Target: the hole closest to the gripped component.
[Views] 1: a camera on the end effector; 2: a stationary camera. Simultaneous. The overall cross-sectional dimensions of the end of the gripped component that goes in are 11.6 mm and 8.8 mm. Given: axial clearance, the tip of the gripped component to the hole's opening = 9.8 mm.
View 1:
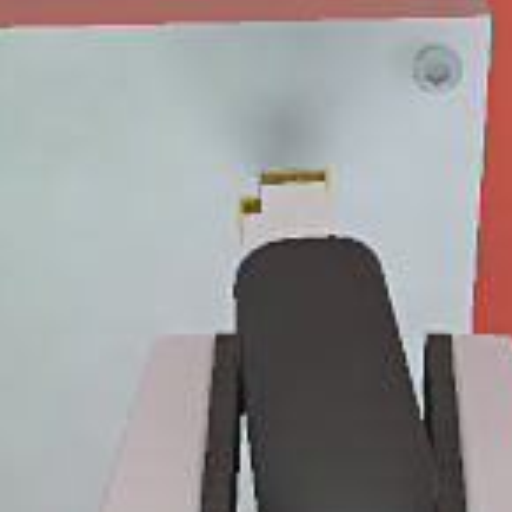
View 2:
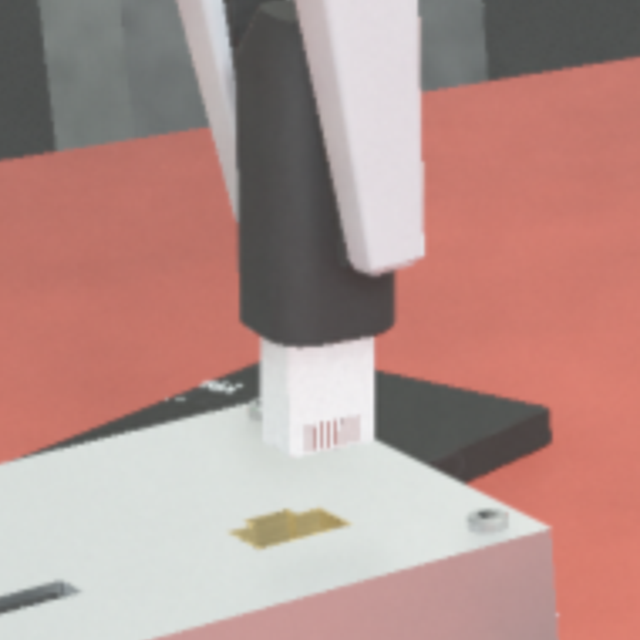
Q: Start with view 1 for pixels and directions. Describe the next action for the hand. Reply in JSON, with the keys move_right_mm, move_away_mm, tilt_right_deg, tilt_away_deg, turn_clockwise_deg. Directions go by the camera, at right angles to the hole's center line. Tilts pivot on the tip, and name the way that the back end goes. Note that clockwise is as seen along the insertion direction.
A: {"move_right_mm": 0.1, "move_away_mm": 5.0, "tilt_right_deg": -4, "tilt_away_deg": 3, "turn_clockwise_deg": 0}
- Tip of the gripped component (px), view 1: [293, 231]
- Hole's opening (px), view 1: [294, 219]
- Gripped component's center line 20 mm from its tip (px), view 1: [314, 338]
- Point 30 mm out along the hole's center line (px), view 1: [303, 389]
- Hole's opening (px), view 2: [290, 528]
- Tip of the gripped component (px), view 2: [318, 442]
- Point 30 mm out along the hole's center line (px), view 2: [267, 290]
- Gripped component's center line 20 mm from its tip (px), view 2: [317, 284]
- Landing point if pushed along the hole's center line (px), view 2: [325, 518]
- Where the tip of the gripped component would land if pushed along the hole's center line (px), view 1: [291, 180]
